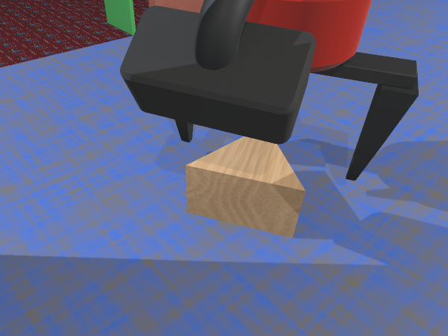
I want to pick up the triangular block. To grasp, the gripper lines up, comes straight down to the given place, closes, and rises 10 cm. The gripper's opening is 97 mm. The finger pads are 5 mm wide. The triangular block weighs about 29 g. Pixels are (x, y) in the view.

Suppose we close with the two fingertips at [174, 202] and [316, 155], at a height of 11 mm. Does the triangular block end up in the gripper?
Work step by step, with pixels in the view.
Way in: clear.
The fingers overlap it by 21 mm from their tips.
Width at the pads: 57 mm
Once gripped, the pads press on it about 10° from head-on.
Weight: about 29 g
Center of mass: [248, 182], 13 mm horizontally from the middle of where it's gripped
The pads can hold that.
Answer: Yes.
